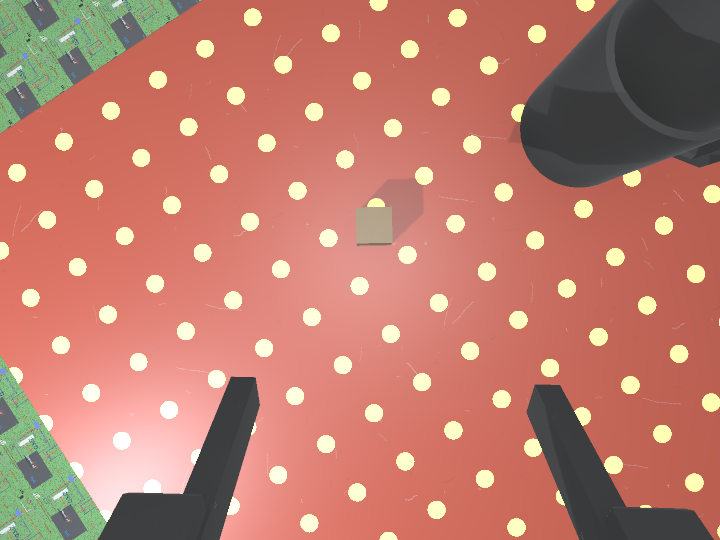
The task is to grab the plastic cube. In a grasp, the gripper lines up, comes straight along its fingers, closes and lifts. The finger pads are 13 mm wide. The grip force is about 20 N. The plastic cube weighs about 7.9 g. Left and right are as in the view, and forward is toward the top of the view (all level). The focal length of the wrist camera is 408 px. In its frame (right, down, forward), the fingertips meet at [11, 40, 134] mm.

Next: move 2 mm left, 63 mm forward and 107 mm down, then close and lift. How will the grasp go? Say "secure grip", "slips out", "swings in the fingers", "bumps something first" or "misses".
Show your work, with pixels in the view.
Open fingertips: [303, 230] and [454, 233]
Their height above the table: 13 mm
Way in: clear.
The fingers overlap it by 10 mm from their tips.
Width at the pads: 20 mm
Once gripped, the pads press on it head-on.
Weight: about 7.9 g
Center of mass: [373, 227]
The pads can hold that.
Answer: secure grip
